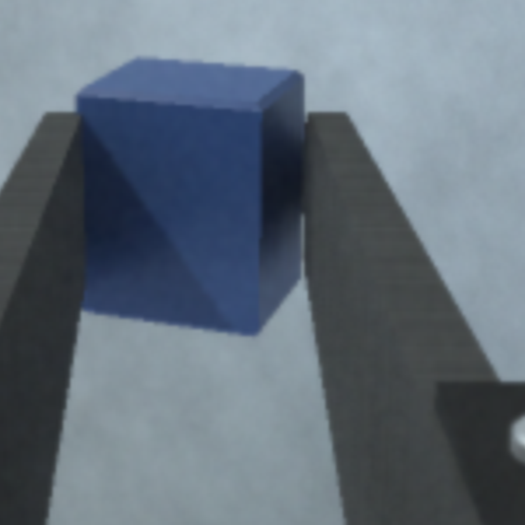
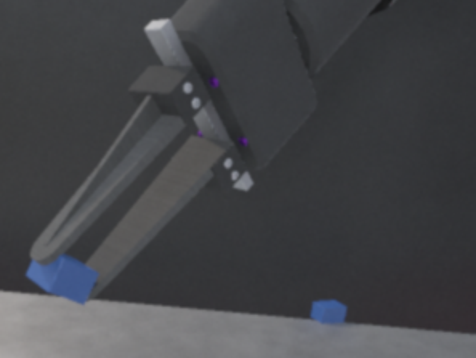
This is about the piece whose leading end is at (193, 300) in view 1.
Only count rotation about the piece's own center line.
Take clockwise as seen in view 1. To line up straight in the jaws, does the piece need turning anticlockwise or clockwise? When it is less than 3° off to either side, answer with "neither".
Anticlockwise

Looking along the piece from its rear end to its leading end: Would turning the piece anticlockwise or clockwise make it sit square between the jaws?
Anticlockwise

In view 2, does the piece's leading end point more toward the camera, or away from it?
Toward

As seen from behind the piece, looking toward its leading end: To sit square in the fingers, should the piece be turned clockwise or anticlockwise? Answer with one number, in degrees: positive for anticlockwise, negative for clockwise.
+19.6

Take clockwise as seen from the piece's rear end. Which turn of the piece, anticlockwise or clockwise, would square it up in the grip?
Anticlockwise
